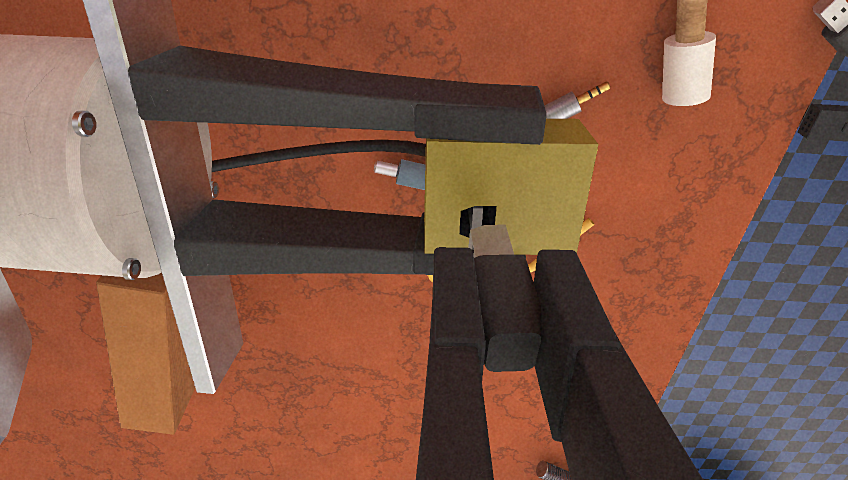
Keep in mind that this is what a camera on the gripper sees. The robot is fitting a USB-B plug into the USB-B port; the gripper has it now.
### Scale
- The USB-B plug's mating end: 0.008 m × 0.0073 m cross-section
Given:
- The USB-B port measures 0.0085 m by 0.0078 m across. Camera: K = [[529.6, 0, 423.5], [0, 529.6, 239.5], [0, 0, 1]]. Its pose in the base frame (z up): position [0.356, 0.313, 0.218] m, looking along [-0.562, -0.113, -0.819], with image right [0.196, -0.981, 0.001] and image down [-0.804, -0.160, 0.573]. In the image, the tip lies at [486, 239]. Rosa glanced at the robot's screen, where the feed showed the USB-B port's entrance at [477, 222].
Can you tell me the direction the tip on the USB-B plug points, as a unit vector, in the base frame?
[0.06, 0.07, -1.00]
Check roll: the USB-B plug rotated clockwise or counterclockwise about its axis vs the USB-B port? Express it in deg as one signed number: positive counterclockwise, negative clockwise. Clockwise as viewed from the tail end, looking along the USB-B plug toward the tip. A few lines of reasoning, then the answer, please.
Across its tip, its midline runs from [468, 239] to [503, 238]
Matched to the USB-B port, that would run from [468, 239] to [503, 238]
So it's rolled about 0°
Answer: 0
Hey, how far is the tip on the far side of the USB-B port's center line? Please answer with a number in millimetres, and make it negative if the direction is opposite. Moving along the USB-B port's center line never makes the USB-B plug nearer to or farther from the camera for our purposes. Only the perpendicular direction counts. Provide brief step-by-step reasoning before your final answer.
Tip at [486, 239], USB-B port at [477, 222]
Gap along the axis ≈ 6.1 mm
Pushed straight in, it lands at [483, 224]
Its miss has a component of 3.0 px to the far side
Scale that way ≈ 3.91 px/mm
Offset = 3.0 / 3.91 = 0.8 mm
Answer: +0.8
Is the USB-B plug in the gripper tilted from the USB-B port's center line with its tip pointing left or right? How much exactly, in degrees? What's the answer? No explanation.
Left, 1°
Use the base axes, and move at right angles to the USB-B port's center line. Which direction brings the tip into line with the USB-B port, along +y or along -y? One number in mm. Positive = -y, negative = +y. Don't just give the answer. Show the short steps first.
Move right ≈ -1.1 mm, along [0.41, -0.91, -0.02]
Move to the far side ≈ -0.8 mm, along [-0.91, -0.41, 0.06]
y: -1.1 × -0.91 + -0.8 × -0.41 = 1.3 mm
Answer: -1.3
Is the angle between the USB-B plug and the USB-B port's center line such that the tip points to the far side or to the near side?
Near side
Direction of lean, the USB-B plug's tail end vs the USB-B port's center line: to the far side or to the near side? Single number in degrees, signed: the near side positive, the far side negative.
-8
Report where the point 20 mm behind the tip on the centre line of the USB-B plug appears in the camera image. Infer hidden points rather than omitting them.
[502, 308]
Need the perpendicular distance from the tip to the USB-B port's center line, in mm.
1.4 mm
